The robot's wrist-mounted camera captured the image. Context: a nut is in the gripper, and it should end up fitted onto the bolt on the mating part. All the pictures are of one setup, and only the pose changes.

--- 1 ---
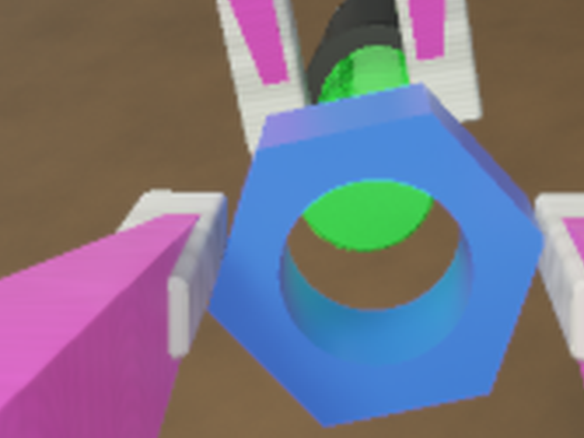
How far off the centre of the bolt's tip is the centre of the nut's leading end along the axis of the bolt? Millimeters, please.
Unclear from nearly end-on: about 15 to 34 mm. A look from the side would help.

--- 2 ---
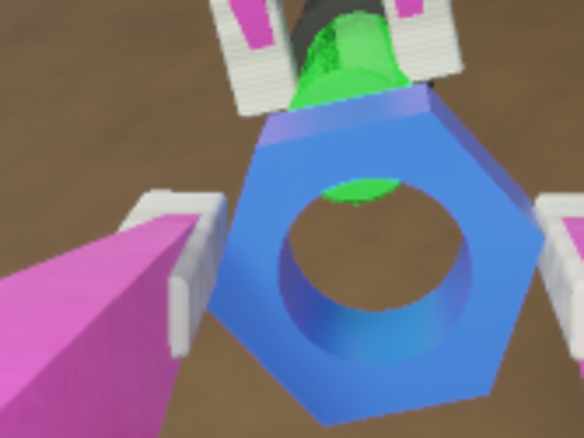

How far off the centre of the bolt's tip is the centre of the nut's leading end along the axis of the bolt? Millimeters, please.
Unclear from nearly end-on: about 23 to 42 mm. A look from the side would help.

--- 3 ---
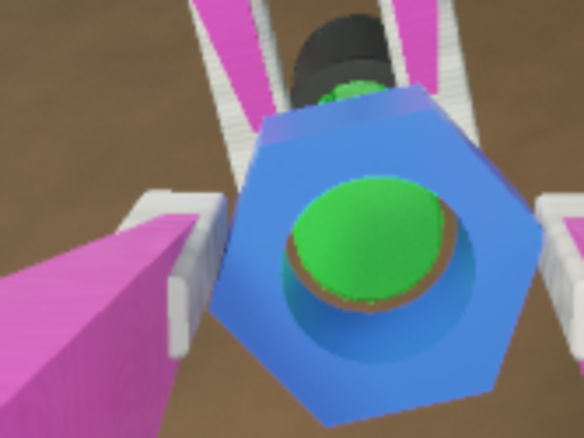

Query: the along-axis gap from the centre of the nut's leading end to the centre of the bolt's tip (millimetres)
13.4 mm

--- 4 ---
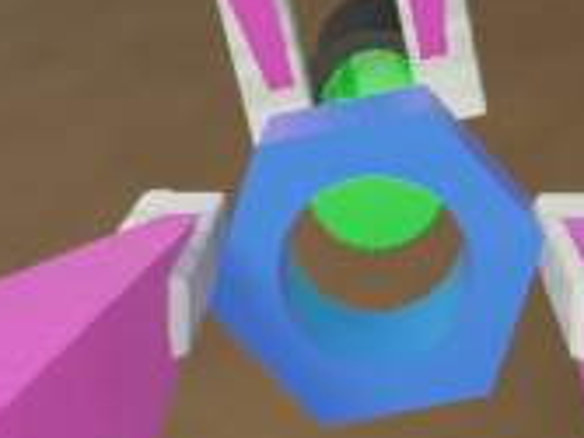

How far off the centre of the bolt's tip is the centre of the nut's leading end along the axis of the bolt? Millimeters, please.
Unclear from nearly end-on: about 17 to 36 mm. A look from the side would help.

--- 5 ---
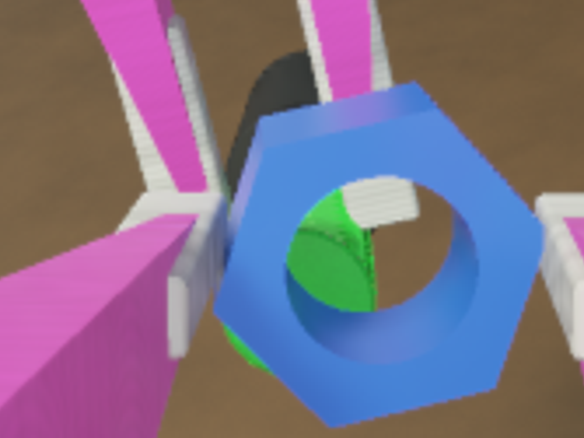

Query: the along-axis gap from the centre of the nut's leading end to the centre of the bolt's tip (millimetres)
3.6 mm

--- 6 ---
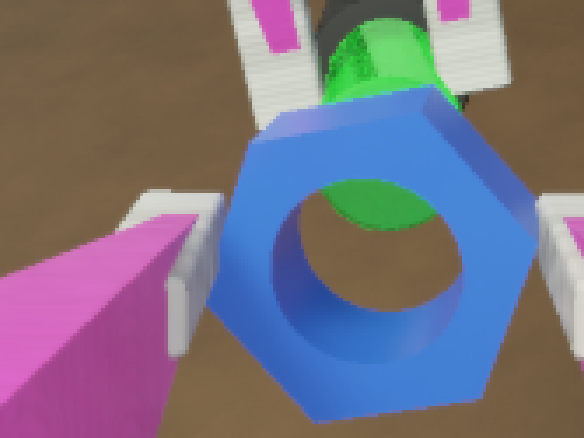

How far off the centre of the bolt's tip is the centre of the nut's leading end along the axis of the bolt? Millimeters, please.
Unclear from nearly end-on: about 0 to 17 mm. A look from the side would help.

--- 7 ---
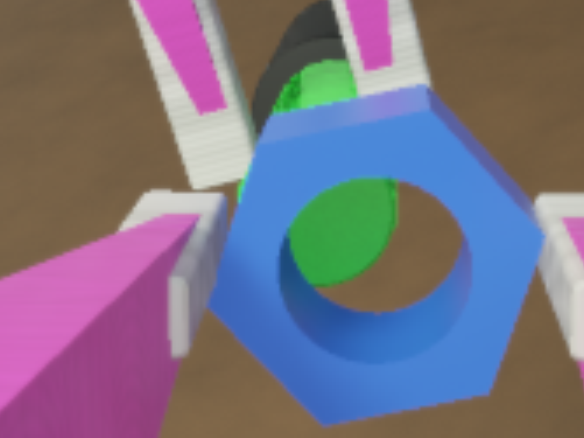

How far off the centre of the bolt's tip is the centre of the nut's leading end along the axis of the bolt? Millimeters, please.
Unclear from nearly end-on: about 0 to 15 mm. A look from the side would help.

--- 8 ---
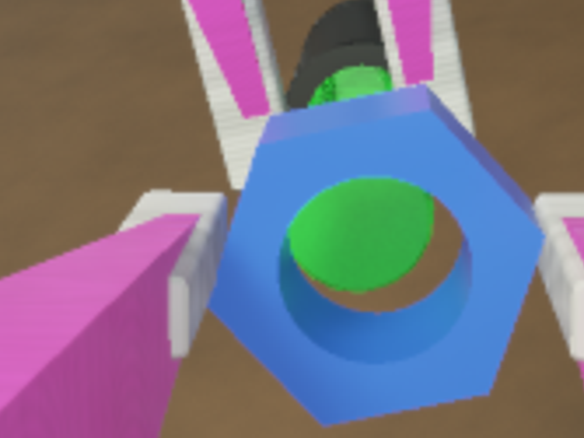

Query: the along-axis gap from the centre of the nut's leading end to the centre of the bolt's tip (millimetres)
10.6 mm
